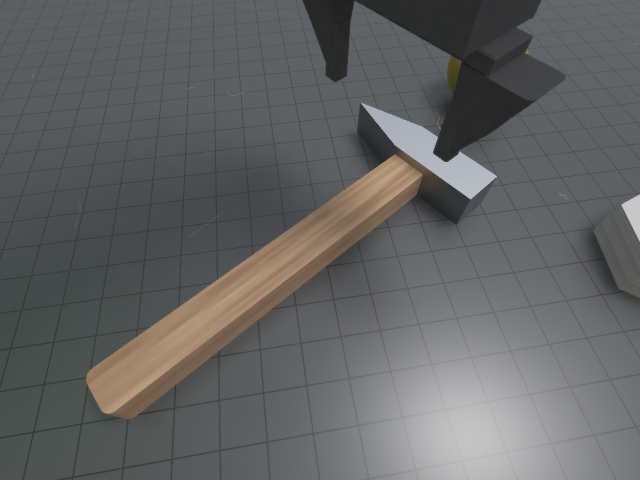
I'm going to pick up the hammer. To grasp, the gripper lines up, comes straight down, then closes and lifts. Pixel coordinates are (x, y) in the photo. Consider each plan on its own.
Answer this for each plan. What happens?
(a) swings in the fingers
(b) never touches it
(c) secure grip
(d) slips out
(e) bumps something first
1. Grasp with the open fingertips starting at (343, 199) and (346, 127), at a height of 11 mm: e
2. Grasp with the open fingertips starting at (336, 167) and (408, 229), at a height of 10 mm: c
